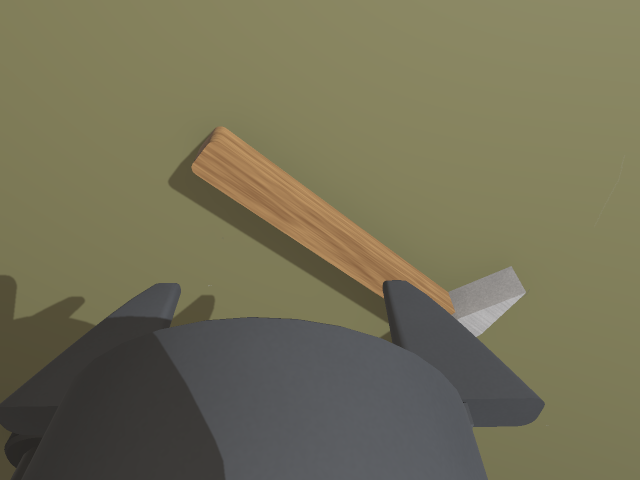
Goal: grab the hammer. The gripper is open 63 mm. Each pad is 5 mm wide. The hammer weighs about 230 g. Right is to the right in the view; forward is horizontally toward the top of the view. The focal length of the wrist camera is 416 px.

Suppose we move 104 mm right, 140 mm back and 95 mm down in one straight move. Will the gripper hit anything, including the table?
Yes.

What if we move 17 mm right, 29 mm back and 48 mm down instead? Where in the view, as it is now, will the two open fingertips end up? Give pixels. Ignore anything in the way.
(258, 257) and (400, 255)

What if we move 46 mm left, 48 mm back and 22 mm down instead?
(106, 333) and (256, 331)
